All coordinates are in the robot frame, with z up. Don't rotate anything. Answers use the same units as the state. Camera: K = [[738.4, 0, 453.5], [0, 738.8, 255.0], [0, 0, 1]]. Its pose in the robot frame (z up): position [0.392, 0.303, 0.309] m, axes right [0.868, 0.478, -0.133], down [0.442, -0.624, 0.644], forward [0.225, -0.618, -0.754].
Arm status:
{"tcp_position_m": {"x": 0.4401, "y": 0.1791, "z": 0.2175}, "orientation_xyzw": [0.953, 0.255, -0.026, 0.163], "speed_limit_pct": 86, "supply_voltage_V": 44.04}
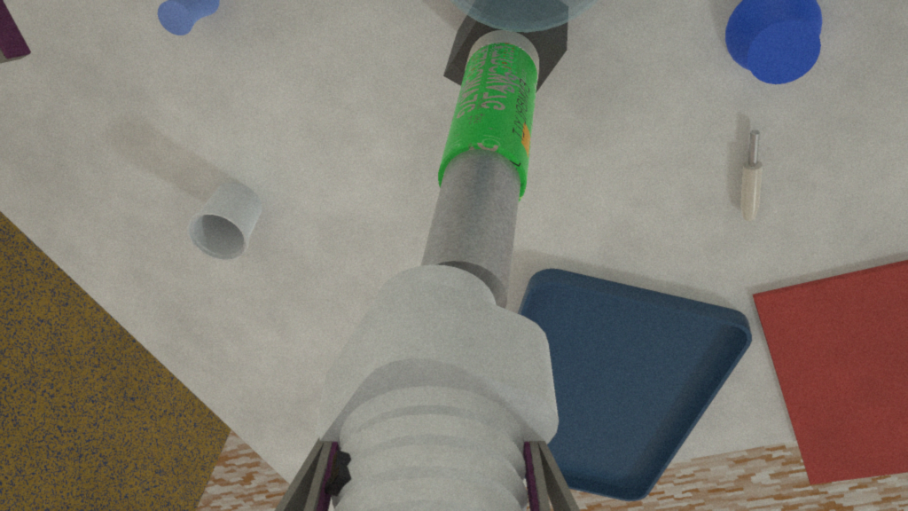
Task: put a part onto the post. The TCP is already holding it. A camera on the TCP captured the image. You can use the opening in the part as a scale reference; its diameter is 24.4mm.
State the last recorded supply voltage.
44.04 V
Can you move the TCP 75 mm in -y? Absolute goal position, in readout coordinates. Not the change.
{"x": 0.4401, "y": 0.1041, "z": 0.2175}
